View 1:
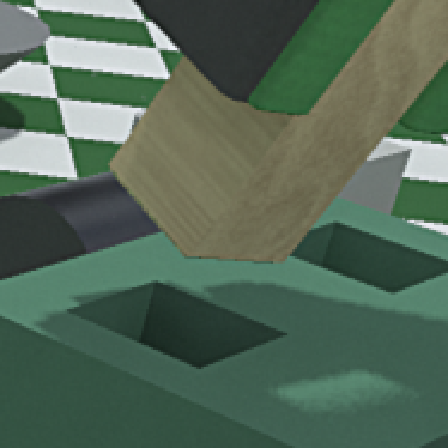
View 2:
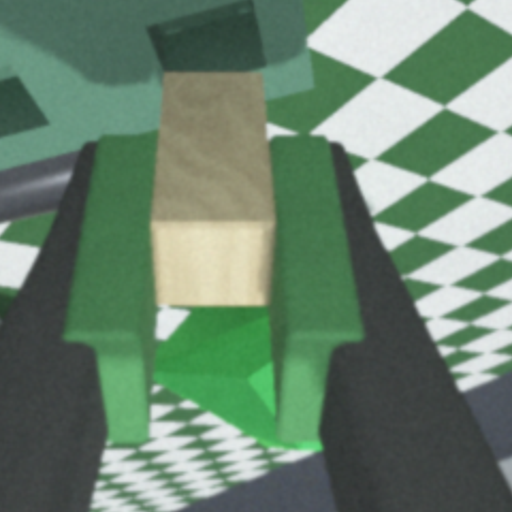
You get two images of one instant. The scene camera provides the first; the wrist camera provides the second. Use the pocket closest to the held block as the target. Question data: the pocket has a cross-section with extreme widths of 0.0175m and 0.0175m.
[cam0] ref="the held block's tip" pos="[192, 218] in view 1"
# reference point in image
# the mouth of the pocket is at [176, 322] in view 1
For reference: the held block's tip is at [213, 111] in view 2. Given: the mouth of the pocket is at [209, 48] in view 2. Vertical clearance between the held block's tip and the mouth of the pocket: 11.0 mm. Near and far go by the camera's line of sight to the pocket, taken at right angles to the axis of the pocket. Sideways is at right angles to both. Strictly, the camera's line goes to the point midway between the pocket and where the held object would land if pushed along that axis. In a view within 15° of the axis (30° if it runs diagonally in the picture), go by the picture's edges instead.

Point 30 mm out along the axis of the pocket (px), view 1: [251, 52]
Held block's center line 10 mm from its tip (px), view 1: [248, 143]
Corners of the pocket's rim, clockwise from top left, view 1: [64, 310], [155, 280], [288, 334], [199, 368]
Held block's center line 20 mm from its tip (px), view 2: [213, 188]
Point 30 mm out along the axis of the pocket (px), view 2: [242, 199]
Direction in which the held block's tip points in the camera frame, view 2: [0.00, -0.68, 0.73]
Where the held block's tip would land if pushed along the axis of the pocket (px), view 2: [202, 59]
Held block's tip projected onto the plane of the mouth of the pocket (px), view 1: [166, 311]
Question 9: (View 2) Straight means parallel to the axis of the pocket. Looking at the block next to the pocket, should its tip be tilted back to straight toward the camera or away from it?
Its tip should be tilted back toward the camera.
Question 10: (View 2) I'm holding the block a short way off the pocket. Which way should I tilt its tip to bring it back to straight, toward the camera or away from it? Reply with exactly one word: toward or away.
toward
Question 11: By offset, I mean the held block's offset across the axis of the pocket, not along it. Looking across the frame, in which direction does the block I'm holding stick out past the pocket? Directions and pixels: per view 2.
To the left.
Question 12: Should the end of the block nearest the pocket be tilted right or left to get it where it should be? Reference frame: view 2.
left
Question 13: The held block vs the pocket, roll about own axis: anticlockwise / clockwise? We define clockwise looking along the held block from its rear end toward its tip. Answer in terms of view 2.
Clockwise
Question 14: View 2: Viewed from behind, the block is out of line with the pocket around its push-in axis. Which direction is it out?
Clockwise
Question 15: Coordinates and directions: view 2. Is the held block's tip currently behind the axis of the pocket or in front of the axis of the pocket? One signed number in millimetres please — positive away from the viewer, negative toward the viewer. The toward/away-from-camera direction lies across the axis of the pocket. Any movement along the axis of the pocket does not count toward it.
2.5
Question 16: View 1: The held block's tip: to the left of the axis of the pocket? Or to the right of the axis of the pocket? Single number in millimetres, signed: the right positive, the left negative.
-1.3
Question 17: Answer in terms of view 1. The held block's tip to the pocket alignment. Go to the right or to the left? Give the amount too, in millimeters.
1.3 mm right
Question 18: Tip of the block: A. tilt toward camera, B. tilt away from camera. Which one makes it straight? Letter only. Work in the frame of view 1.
A
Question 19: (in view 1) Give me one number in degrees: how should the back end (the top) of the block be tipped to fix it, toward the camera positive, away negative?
-5°
